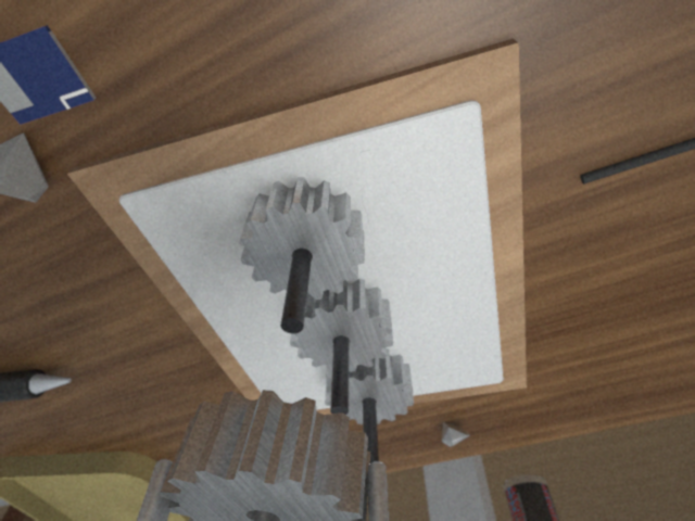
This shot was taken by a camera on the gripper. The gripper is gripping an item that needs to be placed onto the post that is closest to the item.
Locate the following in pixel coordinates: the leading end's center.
x=280, y=441
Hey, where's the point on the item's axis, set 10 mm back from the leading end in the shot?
x=271, y=480
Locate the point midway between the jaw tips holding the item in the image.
x=272, y=468
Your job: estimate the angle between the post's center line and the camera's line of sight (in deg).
50°
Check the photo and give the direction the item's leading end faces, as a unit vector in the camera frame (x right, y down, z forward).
[0.10, -0.64, 0.76]
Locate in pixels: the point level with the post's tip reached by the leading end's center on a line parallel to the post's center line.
x=294, y=339
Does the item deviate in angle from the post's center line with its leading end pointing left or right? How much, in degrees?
Right, 5°
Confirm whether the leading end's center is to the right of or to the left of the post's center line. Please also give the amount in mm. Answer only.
Right, 1.3 mm
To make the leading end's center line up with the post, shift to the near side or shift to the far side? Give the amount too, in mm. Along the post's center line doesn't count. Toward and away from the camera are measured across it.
Near side, 6.6 mm
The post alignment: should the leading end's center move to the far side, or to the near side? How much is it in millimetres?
Near side, 6.6 mm
